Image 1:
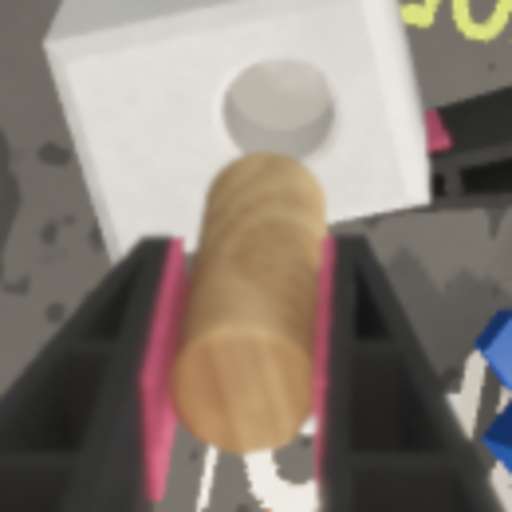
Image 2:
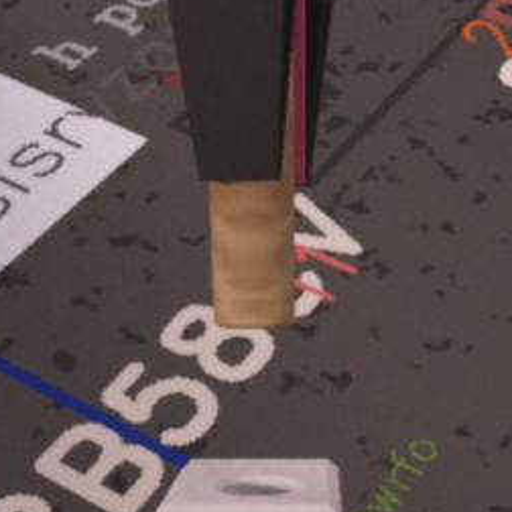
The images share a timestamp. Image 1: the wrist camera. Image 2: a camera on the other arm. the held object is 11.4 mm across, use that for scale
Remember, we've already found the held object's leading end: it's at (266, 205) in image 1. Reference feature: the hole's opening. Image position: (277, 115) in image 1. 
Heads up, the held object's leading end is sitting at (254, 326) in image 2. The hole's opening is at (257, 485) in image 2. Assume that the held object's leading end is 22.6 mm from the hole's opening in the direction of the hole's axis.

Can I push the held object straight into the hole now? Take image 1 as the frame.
Yes. It's lined up and straight, so guide it straight in.
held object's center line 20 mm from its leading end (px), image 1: (254, 304)
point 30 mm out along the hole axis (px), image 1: (262, 239)
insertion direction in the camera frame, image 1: [0.02, -0.44, 0.90]
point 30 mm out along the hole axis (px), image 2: (253, 271)
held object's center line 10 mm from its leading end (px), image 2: (253, 251)
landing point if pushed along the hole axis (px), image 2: (257, 485)
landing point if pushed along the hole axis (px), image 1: (277, 115)
